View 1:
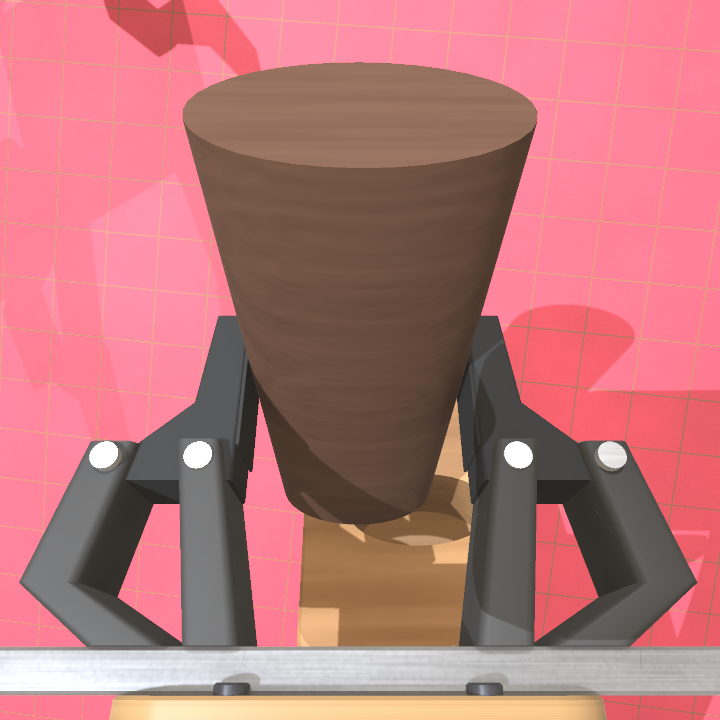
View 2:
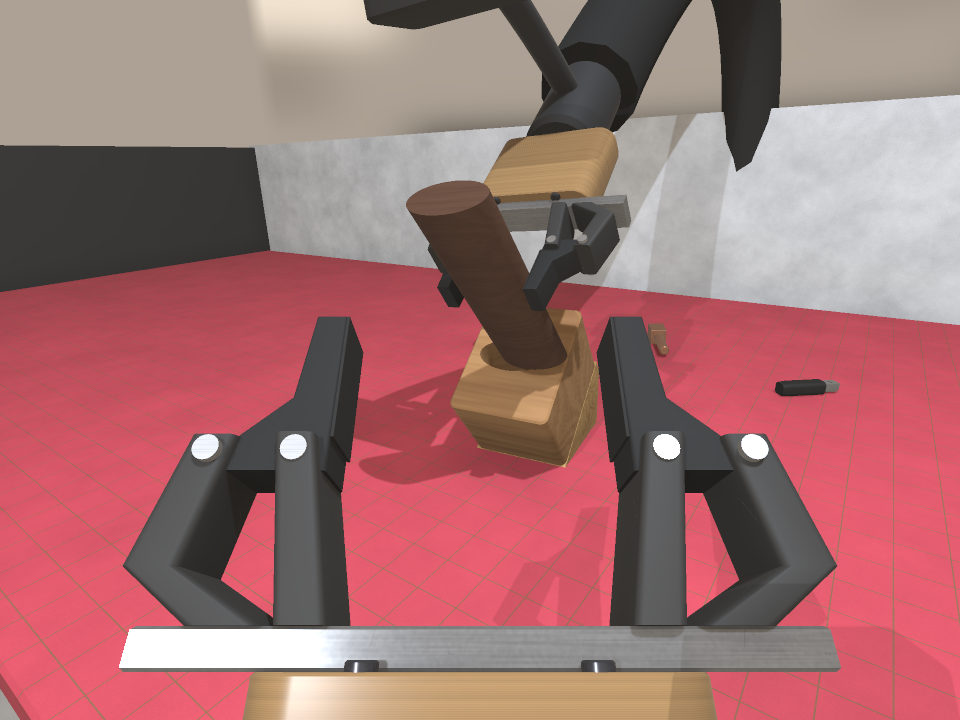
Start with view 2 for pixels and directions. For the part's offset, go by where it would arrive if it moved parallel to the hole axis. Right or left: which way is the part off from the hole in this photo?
It's off to the right.
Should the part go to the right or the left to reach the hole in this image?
The left
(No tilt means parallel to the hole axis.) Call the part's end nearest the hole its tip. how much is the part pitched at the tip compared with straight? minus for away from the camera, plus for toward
+2°
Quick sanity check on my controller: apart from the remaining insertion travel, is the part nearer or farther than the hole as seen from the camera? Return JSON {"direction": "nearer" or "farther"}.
{"direction": "nearer"}
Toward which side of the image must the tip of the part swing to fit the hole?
Left
